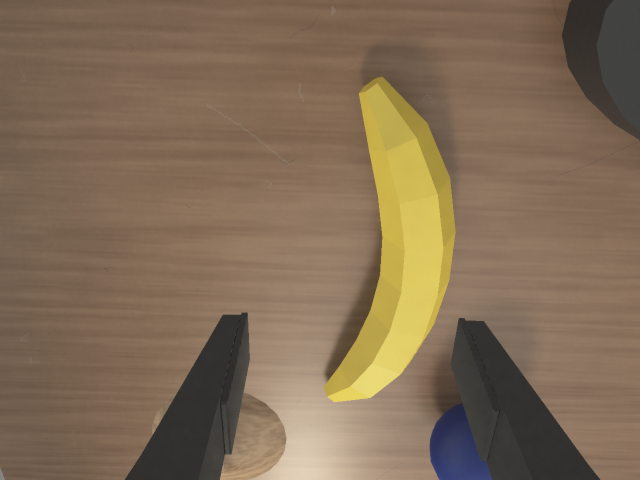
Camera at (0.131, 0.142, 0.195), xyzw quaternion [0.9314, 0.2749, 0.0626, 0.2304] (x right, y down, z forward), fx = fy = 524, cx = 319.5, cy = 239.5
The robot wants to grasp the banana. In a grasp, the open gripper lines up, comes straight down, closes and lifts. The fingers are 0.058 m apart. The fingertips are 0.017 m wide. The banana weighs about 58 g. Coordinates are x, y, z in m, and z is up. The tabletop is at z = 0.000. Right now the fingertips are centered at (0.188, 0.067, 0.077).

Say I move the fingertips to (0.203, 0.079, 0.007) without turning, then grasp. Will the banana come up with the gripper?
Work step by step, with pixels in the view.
Open fingertips: (317, 223) and (462, 227)
Their height above the table: 0.007 m
Way in: clear.
The fingers overlap it by 0.018 m from their tips.
Width at the pads: 0.031 m
Once gripped, the pads press on it about 5° from head-on.
Weight: about 58 g
Center of mass: (398, 275), 0.021 m horizontally from the middle of where it's gripped
The pads can hold that.
Answer: Yes
